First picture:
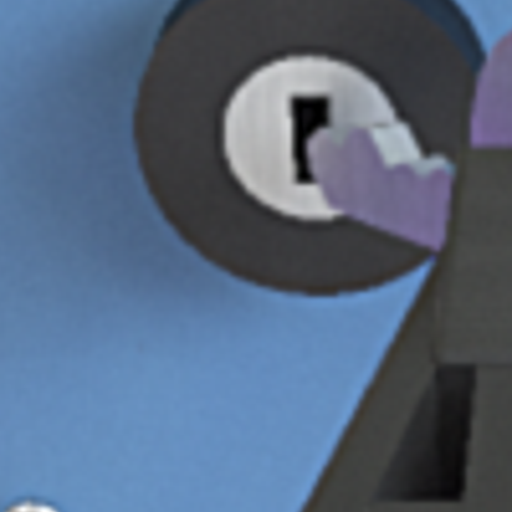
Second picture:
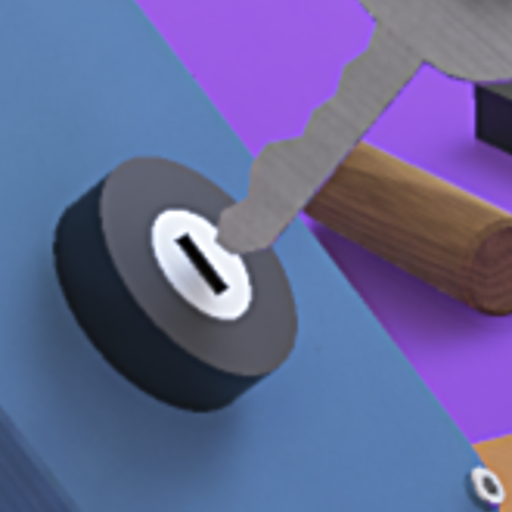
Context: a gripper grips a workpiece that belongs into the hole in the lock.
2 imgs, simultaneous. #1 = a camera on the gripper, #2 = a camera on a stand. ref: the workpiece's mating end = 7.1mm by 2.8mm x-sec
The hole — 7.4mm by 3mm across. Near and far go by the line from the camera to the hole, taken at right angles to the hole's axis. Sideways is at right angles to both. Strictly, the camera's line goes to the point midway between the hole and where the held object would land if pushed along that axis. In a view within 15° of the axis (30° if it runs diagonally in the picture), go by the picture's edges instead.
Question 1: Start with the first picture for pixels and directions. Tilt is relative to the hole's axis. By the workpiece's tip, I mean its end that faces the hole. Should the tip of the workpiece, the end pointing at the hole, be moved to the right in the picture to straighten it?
Yes
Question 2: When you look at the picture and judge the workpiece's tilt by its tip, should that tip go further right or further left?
The tip should go further right.
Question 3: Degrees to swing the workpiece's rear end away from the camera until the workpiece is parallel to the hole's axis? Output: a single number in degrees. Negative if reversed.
22
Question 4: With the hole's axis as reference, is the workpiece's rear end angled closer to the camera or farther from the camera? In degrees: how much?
22 degrees closer
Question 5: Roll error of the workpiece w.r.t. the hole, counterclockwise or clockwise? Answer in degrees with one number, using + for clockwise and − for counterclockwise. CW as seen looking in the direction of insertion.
0
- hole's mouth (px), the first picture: (311, 138)
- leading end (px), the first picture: (325, 152)
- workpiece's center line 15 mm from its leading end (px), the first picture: (412, 182)
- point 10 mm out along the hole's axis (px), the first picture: (298, 195)
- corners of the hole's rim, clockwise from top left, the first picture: (289, 93), (329, 93), (334, 183), (294, 183)
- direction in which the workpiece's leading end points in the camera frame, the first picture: [-0.49, -0.19, 0.85]
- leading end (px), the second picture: (222, 248)
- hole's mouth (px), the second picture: (201, 264)
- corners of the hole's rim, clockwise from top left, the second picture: (173, 240), (186, 231), (229, 288), (216, 297)
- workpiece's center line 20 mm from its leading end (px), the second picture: (346, 101)
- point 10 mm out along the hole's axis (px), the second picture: (265, 213)
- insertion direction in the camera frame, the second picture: [-0.72, 0.49, 0.49]
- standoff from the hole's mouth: 2.4 mm
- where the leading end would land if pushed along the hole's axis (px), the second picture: (207, 261)
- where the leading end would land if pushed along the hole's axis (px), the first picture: (328, 139)
